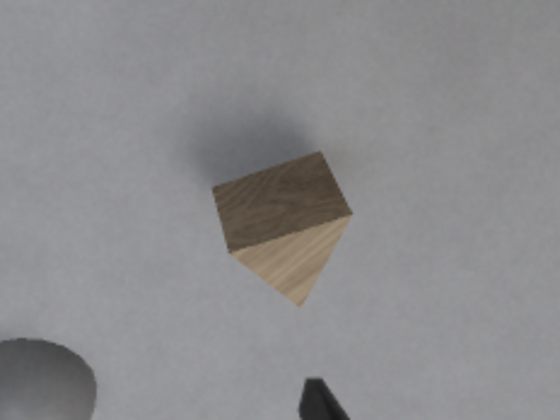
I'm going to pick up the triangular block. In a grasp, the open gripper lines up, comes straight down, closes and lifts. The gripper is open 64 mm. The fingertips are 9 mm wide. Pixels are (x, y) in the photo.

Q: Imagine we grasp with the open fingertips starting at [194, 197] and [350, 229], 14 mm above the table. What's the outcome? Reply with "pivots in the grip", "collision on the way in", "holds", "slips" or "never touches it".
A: holds
